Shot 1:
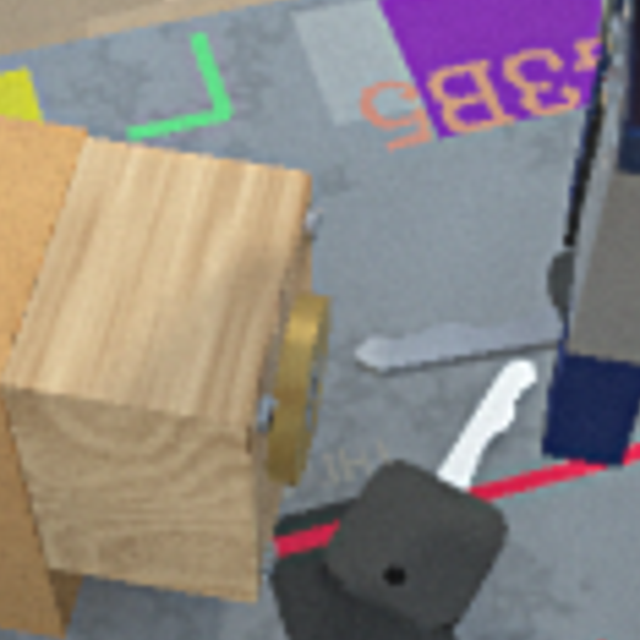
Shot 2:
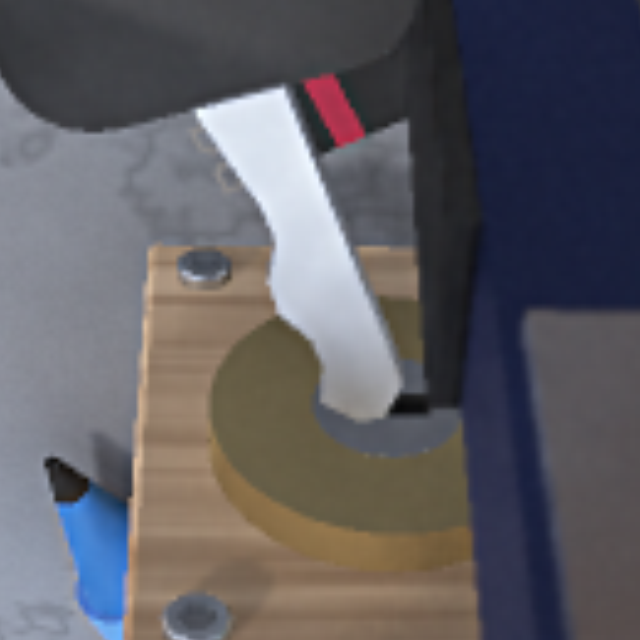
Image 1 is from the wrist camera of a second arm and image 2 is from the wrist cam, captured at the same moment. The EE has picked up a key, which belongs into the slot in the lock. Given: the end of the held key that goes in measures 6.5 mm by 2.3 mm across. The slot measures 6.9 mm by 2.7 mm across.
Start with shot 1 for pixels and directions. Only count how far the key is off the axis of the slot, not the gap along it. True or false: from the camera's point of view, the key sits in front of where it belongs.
True

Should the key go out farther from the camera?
Yes

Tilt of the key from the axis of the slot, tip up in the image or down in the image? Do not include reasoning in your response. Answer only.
Down

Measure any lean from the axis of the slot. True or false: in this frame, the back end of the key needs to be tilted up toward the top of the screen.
False

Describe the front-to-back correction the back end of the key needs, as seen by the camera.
Leaning toward the camera

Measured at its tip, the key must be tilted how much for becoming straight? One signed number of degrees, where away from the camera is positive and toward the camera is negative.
+8.7°

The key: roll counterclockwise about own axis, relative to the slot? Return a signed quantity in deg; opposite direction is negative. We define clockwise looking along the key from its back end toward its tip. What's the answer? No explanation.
-3.5
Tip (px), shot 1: (357,359)
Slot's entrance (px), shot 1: (313,391)
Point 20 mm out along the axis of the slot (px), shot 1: (443,413)
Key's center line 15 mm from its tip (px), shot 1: (455,343)
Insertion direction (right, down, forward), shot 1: [-0.98, -0.16, 0.07]
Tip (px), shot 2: (371,408)
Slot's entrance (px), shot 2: (387,405)
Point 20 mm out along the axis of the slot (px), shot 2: (406,206)
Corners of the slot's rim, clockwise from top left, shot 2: (345,394), (427,394), (431,415), (347,416)
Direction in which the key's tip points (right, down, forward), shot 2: [0.30, 0.80, 0.52]
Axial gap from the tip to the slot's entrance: 6.1 mm
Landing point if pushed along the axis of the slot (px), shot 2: (366,465)
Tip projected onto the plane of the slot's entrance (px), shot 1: (316,353)
